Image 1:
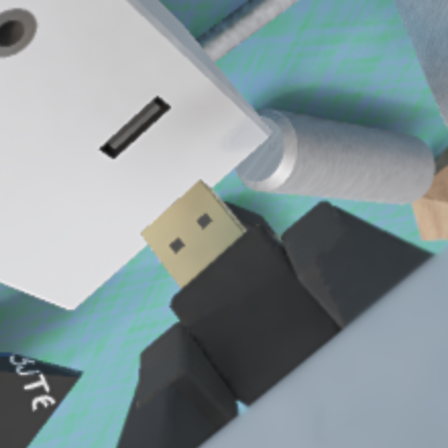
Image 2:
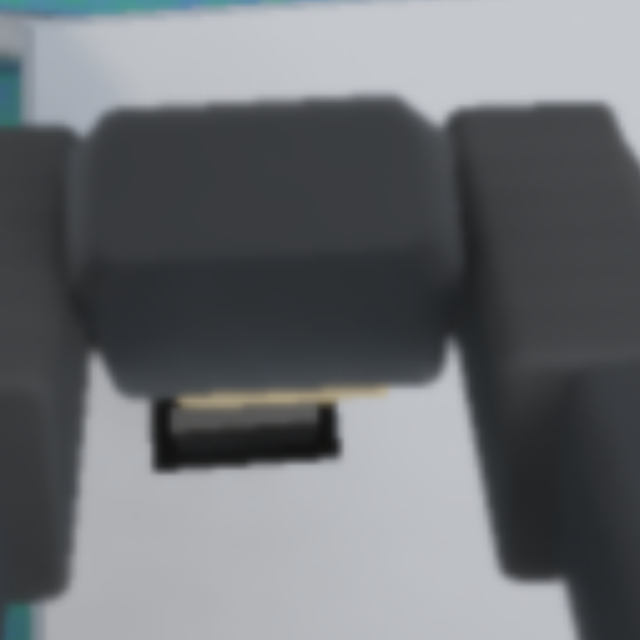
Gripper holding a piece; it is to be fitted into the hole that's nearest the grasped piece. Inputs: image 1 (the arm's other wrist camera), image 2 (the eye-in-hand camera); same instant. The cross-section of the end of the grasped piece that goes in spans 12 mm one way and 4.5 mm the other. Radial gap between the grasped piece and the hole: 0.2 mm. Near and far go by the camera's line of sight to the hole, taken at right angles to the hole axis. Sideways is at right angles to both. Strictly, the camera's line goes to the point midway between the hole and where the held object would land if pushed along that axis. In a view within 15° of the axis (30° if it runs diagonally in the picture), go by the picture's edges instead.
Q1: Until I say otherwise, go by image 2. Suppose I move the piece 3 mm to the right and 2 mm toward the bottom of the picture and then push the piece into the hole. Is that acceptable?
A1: No. That move goes the wrong way. Swing the piece's back end 3 degrees toward the bottom of the picture, pivoting on its tip. Shift the piece 3 mm to the left and 2 mm toward the bottom of the picture. Then push it straight in.
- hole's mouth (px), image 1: (135, 128)
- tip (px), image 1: (175, 209)
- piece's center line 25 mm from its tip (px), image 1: (276, 338)
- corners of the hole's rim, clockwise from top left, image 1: (97, 149), (157, 94), (172, 107), (113, 160)
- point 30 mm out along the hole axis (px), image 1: (239, 270)
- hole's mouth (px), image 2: (244, 427)
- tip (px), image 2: (282, 362)
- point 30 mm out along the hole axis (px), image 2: (233, 345)
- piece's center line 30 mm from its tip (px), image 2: (260, 211)
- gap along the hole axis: 15 mm
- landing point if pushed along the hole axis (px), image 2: (282, 401)
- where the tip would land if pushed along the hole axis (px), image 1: (127, 142)
